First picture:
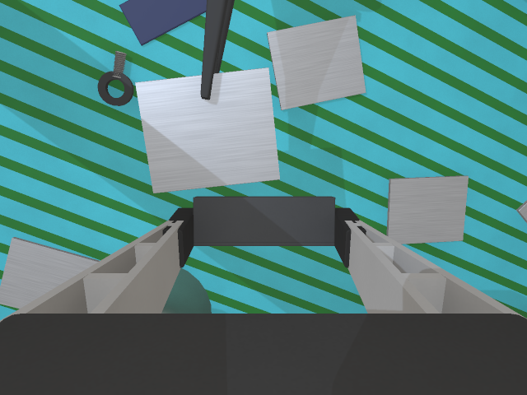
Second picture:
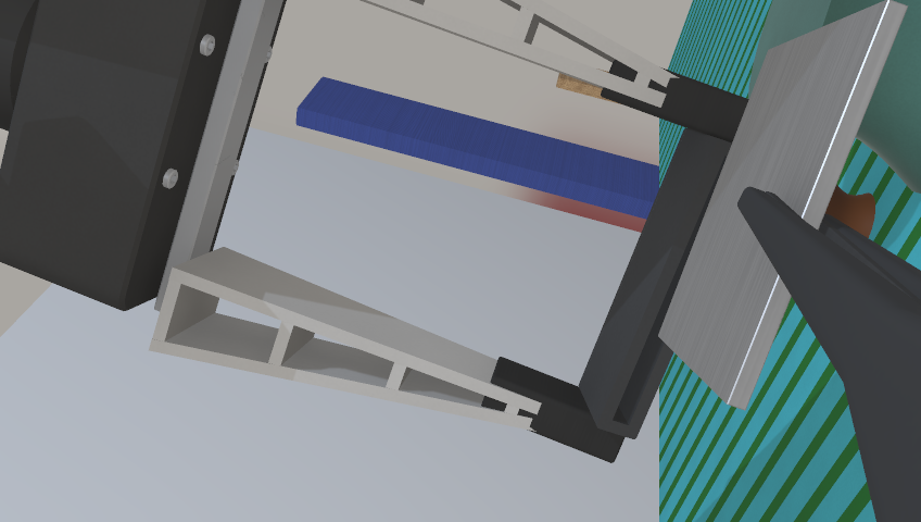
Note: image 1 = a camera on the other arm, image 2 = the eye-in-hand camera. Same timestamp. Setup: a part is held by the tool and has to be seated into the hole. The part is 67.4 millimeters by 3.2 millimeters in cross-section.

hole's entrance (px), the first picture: [264, 196]
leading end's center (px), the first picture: [216, 186]
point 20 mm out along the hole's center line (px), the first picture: [264, 159]
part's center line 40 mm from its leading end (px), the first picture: [206, 109]
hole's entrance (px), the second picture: [675, 295]
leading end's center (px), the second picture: [718, 198]
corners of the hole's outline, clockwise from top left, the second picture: [725, 155], [742, 162], [628, 425], [612, 420]
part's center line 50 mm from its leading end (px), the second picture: [799, 208]
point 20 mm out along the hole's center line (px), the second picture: [701, 322]
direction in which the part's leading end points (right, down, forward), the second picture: [0.03, -0.11, 0.99]
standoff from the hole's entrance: 6 mm
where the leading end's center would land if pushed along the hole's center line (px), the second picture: [710, 193]
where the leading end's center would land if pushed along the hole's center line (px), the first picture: [217, 197]
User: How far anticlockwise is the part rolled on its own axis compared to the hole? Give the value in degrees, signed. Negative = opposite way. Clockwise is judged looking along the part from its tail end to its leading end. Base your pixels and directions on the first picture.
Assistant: 0
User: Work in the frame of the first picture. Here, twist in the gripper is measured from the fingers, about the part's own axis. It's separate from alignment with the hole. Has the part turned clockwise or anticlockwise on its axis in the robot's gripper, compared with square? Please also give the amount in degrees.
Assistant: 0 deg
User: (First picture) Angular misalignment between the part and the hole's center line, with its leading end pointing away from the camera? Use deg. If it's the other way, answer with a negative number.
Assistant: +6
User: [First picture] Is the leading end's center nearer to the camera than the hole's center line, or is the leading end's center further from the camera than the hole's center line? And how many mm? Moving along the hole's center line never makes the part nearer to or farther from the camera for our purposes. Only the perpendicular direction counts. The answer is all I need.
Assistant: 0 mm
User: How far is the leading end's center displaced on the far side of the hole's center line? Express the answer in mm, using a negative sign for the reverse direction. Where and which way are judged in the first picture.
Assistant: 0
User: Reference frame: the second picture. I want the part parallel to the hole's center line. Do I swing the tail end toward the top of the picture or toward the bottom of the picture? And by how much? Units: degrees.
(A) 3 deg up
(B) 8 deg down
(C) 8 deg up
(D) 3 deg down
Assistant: B
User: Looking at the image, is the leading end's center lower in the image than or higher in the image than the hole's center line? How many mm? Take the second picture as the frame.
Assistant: higher, 24 mm
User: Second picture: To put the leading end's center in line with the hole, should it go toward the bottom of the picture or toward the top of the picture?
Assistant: down
